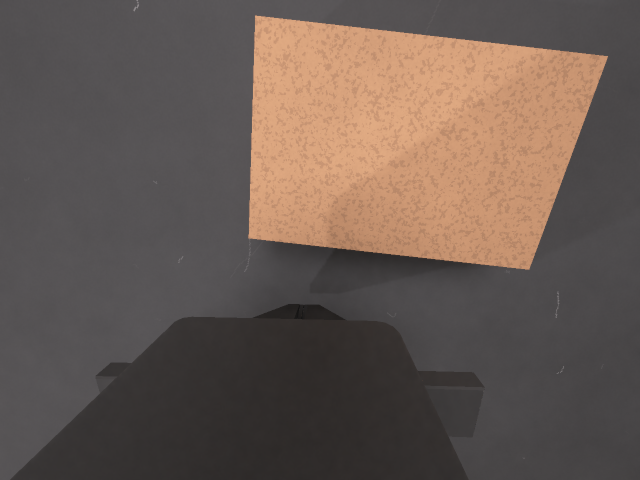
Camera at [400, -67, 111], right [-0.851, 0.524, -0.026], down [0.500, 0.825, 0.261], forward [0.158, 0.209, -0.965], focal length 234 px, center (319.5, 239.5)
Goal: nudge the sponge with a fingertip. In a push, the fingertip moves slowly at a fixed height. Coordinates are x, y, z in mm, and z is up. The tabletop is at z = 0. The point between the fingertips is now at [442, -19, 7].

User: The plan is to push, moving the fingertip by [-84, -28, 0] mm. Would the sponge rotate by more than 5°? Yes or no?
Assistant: Yes

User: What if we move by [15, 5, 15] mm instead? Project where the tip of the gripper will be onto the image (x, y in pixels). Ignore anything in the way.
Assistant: [279, 349]
